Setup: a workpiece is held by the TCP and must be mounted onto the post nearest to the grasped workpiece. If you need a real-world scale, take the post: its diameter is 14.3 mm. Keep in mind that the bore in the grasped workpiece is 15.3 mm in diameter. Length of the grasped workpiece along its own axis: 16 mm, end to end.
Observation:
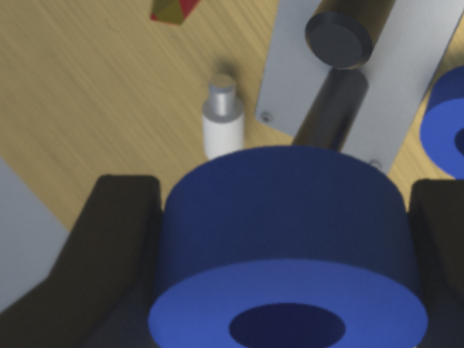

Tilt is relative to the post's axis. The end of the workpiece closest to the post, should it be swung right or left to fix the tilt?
It should be swung right.
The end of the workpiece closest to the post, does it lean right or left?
It leans left.
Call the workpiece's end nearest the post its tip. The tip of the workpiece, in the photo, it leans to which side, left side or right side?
left
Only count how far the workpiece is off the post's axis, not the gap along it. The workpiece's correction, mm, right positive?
-5.5 mm
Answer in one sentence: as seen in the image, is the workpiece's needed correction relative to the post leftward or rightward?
Its needed correction is leftward.
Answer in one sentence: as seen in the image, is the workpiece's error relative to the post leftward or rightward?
Its error is rightward.
